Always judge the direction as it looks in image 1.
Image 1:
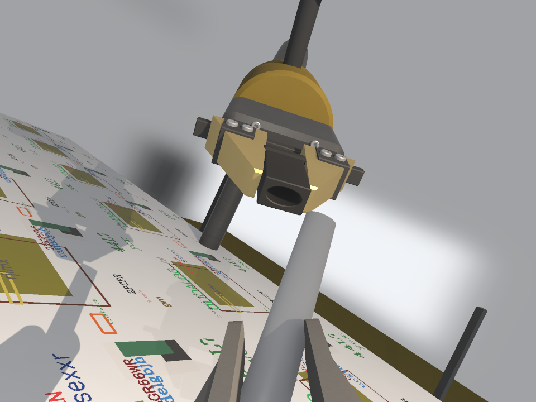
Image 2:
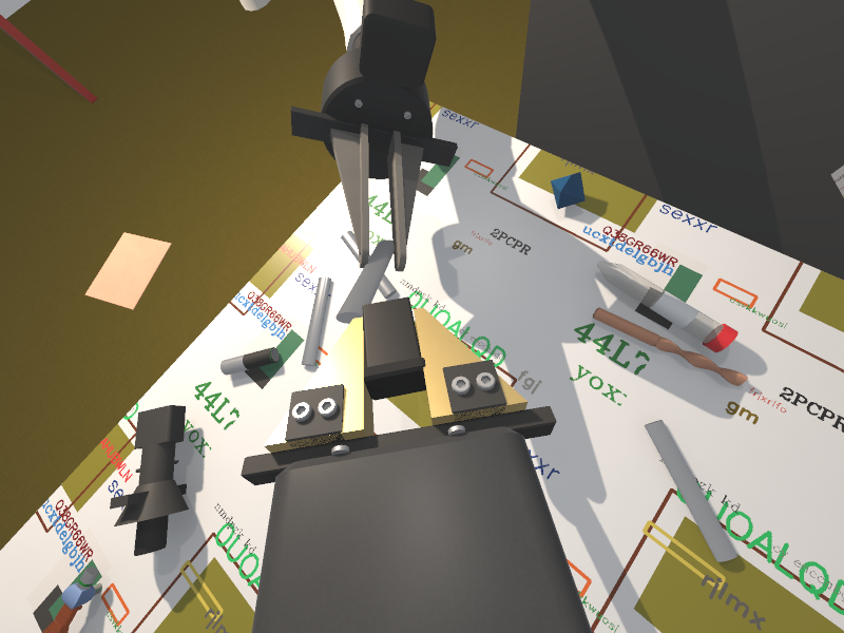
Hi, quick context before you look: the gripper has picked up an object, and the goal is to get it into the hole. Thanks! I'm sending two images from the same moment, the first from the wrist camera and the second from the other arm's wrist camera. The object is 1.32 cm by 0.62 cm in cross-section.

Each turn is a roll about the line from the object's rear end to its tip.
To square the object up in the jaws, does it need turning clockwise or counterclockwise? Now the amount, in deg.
Counterclockwise, 18 degrees
